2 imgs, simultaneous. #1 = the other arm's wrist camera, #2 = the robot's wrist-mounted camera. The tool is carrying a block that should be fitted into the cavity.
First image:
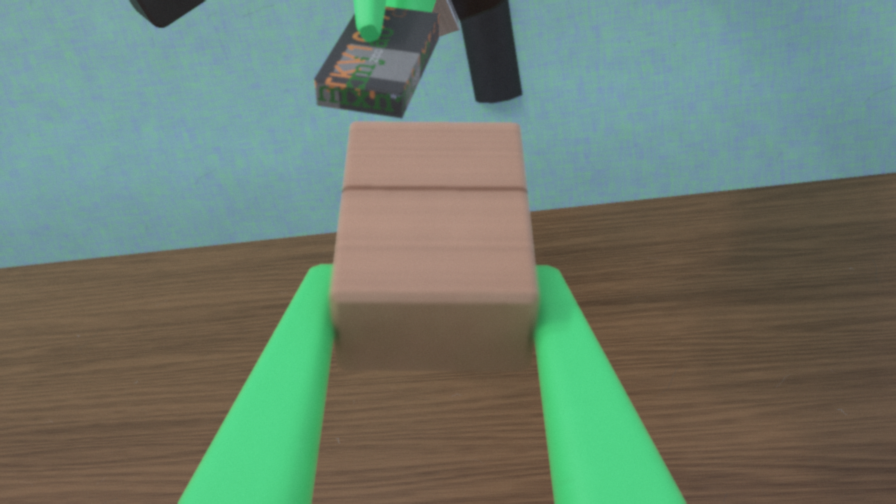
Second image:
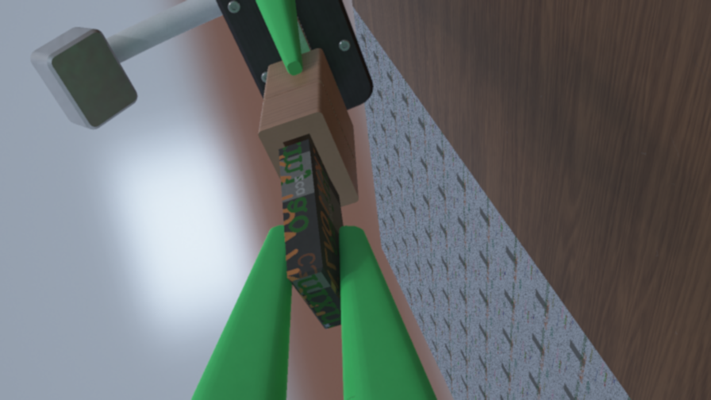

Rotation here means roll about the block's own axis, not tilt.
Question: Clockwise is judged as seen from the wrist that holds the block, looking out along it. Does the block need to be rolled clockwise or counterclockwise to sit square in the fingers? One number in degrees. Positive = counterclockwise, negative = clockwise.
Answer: -21.5
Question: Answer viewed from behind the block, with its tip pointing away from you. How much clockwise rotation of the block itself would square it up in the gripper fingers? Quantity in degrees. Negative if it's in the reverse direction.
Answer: 21.5
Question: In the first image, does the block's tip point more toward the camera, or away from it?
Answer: toward
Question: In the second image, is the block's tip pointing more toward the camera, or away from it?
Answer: away
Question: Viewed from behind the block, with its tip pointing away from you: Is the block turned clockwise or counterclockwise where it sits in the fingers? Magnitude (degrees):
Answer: counterclockwise, 21.5°
